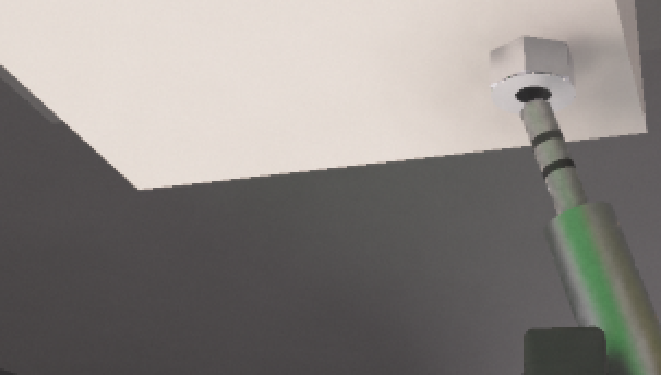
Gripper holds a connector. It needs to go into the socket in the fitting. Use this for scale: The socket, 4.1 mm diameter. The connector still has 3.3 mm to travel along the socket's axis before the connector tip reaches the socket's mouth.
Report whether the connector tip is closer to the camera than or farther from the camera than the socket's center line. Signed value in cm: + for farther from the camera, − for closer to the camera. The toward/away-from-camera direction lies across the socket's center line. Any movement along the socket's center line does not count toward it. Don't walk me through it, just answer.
-0.36

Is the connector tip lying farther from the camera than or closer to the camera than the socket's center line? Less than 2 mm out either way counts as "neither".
closer

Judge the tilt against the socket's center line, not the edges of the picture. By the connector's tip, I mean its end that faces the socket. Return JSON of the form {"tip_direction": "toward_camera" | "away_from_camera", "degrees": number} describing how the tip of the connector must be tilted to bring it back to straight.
{"tip_direction": "away_from_camera", "degrees": 2}

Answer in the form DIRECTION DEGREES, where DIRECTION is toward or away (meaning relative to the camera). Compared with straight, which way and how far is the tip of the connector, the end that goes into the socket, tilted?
toward 2

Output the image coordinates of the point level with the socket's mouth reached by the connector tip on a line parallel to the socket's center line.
[532, 78]

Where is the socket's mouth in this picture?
[533, 94]

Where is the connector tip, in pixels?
[533, 105]

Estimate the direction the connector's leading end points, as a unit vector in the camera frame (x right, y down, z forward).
[-0.32, -0.81, 0.49]

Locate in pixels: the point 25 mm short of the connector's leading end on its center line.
[616, 319]

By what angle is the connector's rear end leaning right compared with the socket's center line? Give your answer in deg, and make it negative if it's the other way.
+17

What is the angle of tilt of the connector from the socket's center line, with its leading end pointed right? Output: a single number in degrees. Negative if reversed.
-17
